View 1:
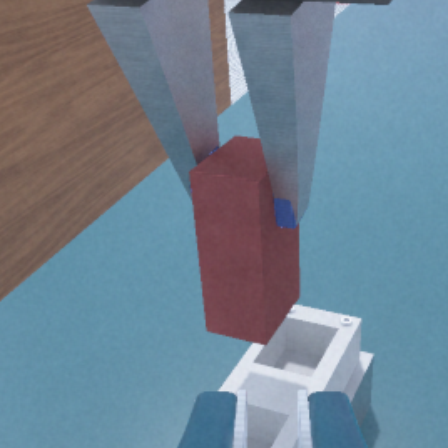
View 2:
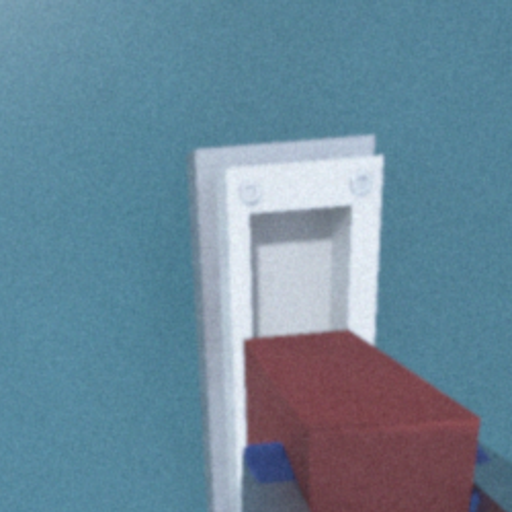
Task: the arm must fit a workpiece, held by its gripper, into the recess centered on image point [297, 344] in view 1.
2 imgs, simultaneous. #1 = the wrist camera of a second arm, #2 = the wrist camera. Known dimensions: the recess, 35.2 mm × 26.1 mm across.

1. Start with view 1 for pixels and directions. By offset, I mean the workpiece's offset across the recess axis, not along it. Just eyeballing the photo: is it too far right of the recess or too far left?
It's too far left.
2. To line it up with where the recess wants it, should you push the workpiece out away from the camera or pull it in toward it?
Push out
